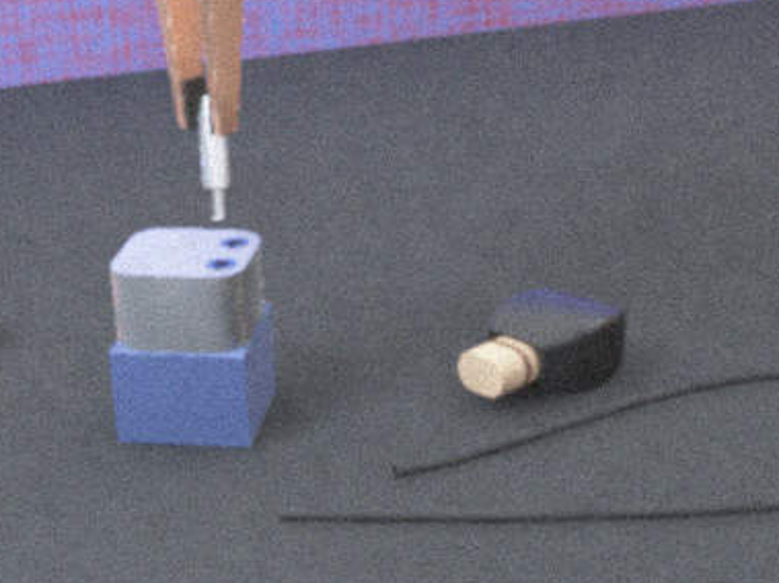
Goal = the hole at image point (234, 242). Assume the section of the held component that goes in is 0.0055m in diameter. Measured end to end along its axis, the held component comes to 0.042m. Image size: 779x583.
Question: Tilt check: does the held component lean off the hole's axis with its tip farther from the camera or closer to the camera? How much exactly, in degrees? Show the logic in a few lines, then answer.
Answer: If it were straight, the held component would be seen about 71° from end-on
It's seen about 85° from end-on
Its top leans 85 - 71 = 14° farther from the camera, so its tip points closer to the camera
Answer: 14° closer
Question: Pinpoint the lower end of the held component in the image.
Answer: (218, 219)
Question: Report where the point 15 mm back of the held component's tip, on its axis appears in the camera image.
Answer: (216, 175)
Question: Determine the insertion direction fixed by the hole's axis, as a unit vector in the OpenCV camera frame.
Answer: [0.02, 0.89, 0.46]
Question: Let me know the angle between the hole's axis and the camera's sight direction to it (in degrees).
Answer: 70
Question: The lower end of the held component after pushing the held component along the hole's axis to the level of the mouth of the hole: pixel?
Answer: (220, 249)
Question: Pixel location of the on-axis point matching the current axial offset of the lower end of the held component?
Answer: (232, 212)
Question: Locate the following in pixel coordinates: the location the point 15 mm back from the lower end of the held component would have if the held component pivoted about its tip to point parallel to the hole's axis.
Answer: (216, 177)
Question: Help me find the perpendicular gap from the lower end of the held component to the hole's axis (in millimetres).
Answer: 7.7
